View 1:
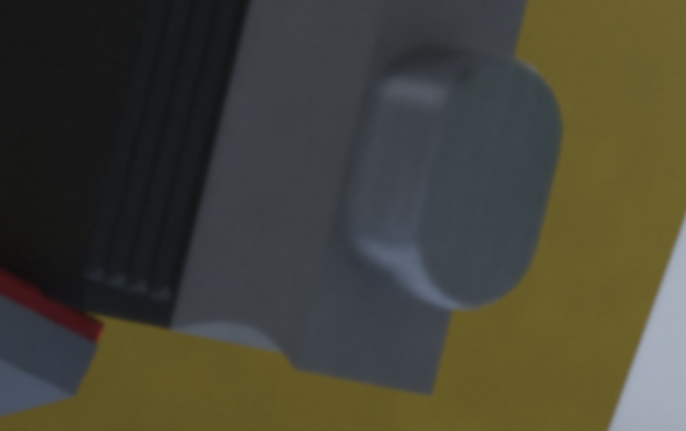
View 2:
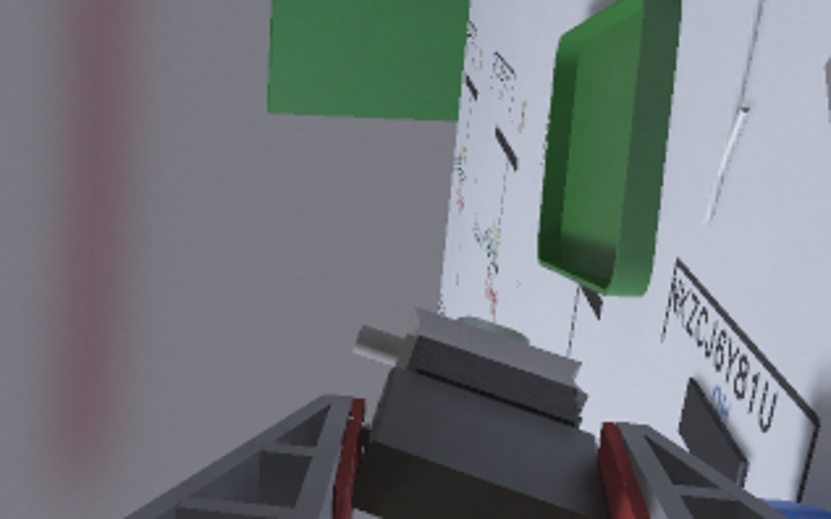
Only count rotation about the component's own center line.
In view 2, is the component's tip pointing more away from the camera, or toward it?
Away

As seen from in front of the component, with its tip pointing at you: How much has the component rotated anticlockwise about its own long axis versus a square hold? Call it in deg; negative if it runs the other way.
+14
